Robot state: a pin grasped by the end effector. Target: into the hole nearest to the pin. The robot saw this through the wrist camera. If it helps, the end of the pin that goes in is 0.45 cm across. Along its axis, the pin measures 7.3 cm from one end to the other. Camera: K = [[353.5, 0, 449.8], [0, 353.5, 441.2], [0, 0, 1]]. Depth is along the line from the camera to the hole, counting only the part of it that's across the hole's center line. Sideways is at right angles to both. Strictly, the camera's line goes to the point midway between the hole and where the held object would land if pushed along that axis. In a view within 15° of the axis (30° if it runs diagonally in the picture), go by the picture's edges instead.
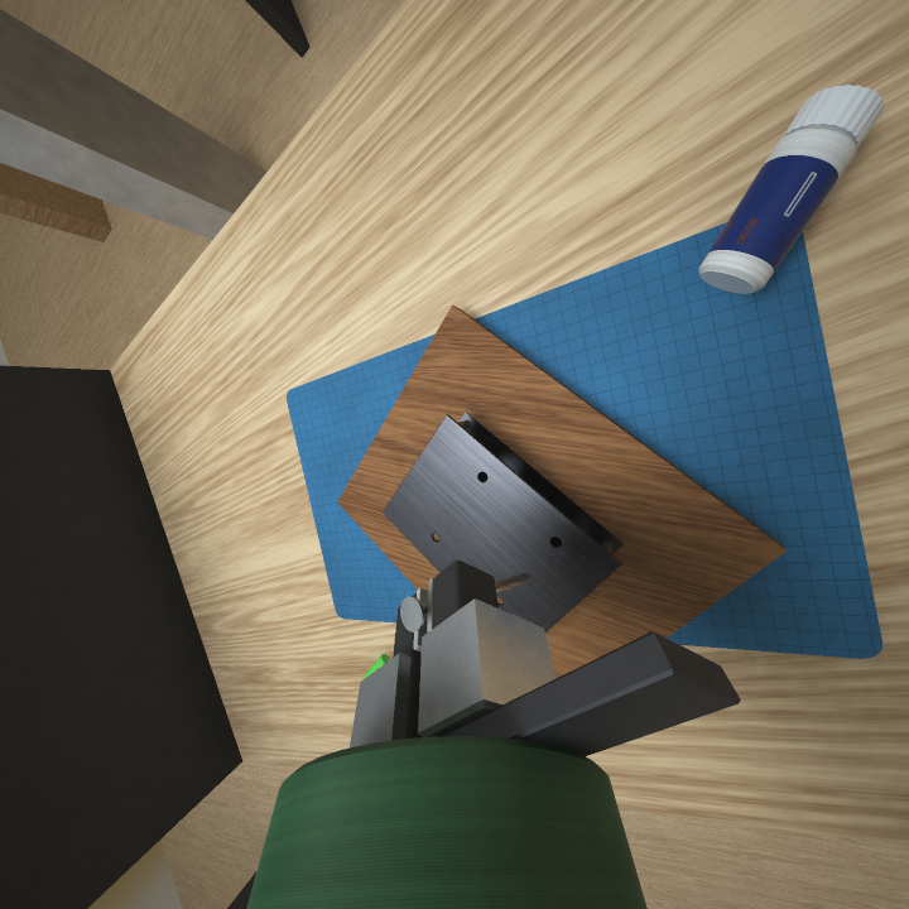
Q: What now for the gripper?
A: Swing the pin's tail end 19° right and 6° farther from the camera, pivoting on its tip. Shift the pin 2.9 mm right and 8.6 mm closer to the camera. Then push it straight in.
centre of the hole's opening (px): (555, 542)
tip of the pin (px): (530, 575)
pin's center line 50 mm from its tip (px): (460, 598)
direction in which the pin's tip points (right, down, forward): [0.66, 0.12, 0.74]
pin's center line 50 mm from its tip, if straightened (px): (492, 644)
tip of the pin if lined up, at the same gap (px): (544, 564)
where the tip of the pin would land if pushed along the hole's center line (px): (543, 552)
